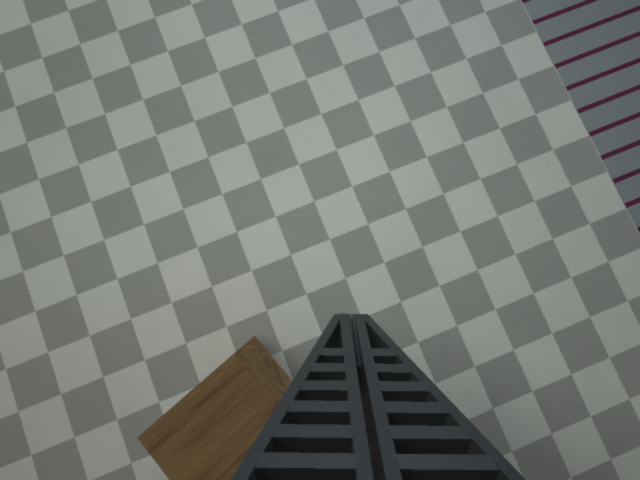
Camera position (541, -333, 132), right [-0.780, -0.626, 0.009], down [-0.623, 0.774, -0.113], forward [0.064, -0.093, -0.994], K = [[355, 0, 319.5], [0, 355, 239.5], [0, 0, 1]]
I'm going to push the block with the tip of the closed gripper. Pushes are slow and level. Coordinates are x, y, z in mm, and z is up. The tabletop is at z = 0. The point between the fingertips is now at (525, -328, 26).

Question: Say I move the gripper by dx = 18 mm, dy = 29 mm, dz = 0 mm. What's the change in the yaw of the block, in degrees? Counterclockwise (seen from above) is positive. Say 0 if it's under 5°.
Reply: 21

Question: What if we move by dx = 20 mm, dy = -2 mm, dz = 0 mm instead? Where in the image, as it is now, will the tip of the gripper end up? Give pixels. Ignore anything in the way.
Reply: (300, 278)

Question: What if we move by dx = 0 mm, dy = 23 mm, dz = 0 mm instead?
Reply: (300, 390)

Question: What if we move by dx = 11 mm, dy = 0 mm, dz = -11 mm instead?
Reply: (319, 300)

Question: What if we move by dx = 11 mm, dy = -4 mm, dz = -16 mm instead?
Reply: (326, 291)
